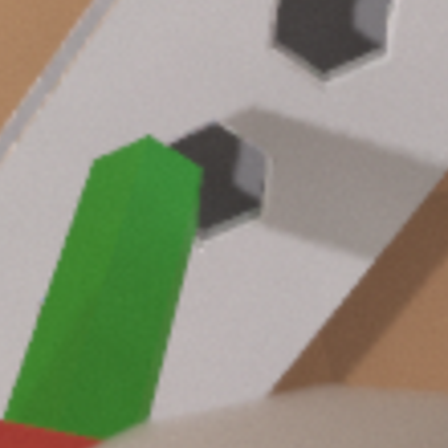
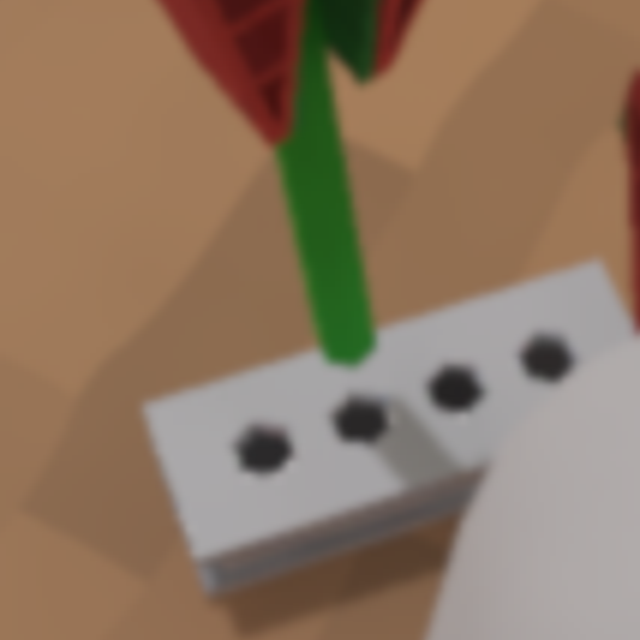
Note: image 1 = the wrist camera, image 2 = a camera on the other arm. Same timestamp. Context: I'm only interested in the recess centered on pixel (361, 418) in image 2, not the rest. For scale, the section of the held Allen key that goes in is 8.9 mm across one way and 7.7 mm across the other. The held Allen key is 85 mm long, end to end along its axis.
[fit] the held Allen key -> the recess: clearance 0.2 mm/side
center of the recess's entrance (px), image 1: (209, 184)
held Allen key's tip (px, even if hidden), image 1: (145, 191)
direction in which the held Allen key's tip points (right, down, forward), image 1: [0.23, -0.50, 0.83]
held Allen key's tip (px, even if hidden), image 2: (347, 346)
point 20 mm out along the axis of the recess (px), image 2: (357, 345)
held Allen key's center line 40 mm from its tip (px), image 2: (312, 167)
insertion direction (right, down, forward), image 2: [0.00, 0.47, 0.88]
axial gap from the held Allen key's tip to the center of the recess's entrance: 11 mm
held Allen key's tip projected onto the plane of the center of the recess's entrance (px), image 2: (350, 386)
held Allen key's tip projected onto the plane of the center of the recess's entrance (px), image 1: (150, 140)
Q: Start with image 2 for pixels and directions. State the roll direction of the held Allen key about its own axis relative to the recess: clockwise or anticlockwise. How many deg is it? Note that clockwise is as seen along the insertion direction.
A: anticlockwise, 1°
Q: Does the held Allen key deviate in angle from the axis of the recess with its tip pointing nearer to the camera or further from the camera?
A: nearer
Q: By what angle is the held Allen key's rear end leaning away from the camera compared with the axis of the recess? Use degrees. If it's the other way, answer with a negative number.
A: 2
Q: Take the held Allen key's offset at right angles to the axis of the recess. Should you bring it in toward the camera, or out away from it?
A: In toward the camera
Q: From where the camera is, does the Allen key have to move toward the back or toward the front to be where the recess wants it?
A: front
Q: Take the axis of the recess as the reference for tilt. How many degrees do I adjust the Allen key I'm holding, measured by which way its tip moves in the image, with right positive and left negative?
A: -4°
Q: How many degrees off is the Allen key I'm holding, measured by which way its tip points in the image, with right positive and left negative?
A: 4°
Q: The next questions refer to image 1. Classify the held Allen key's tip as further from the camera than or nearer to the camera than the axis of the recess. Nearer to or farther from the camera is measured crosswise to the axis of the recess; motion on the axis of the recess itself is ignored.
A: nearer
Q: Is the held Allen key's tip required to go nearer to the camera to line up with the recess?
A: no
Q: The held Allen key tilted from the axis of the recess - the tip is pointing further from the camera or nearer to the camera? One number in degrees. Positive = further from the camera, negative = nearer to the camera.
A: -1
